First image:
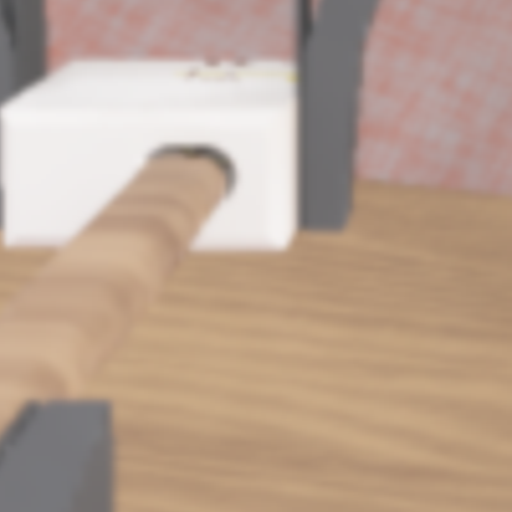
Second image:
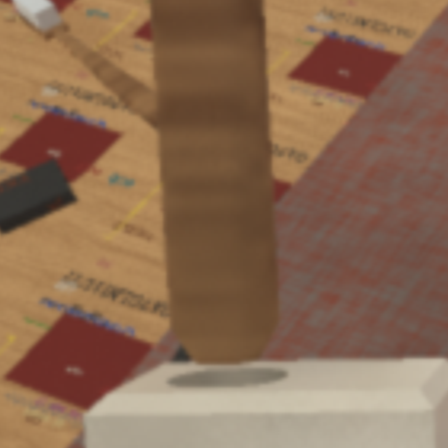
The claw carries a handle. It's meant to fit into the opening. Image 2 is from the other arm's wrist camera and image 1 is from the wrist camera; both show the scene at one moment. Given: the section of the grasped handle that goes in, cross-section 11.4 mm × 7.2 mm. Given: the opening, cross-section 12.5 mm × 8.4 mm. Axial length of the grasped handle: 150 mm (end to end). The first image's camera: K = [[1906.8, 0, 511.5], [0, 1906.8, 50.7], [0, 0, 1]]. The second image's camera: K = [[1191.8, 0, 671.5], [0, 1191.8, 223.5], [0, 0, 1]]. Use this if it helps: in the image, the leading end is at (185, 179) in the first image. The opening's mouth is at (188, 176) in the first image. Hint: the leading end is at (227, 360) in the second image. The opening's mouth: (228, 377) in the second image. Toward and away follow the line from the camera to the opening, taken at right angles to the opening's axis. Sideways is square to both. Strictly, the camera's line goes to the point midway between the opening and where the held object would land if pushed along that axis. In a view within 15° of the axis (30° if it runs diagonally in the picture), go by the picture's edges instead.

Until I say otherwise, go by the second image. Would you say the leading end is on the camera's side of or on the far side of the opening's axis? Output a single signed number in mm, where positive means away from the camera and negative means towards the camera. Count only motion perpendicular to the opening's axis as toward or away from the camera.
0.0
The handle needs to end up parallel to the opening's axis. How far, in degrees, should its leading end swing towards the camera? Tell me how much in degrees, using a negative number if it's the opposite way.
0
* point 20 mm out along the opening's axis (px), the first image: (157, 213)
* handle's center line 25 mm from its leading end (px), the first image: (145, 227)
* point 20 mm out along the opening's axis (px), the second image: (218, 192)
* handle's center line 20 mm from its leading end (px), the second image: (217, 174)
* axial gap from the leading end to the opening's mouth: 1.9 mm
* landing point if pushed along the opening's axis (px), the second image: (228, 377)
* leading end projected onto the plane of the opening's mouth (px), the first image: (188, 176)
